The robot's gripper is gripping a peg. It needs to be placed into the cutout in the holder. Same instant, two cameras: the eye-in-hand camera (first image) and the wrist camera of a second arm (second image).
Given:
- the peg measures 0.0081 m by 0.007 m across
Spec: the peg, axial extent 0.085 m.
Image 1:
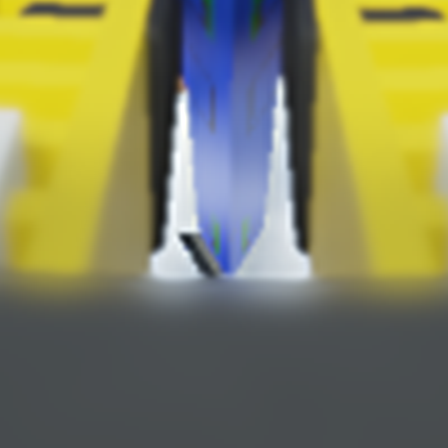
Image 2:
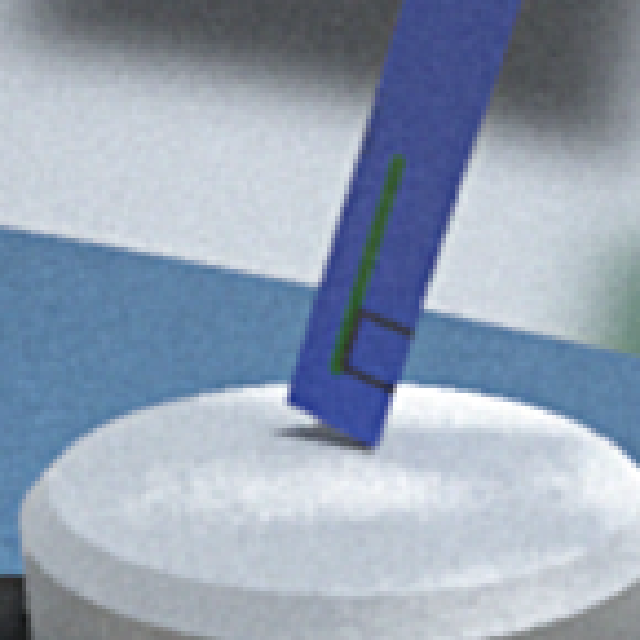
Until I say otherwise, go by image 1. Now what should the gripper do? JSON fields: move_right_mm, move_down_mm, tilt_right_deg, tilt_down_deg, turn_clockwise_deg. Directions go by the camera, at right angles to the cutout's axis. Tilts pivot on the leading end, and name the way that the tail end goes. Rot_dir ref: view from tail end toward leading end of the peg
{"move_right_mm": -2.2, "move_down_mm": 0.9, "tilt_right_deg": 0, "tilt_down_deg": 16, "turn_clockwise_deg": -1}
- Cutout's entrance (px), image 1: (212, 252)
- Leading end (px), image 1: (230, 245)
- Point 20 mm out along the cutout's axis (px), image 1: (208, 256)
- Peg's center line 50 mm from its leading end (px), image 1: (231, 88)
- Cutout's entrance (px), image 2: (335, 432)
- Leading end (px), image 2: (346, 421)
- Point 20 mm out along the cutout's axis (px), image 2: (337, 159)
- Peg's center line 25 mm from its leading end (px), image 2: (452, 82)
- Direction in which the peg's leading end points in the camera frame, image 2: [-0.29, 0.90, 0.33]
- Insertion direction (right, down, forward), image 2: [-0.01, 0.94, 0.33]
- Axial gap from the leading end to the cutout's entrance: 2 mm
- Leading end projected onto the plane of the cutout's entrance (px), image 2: (346, 441)
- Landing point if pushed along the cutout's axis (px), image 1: (230, 245)
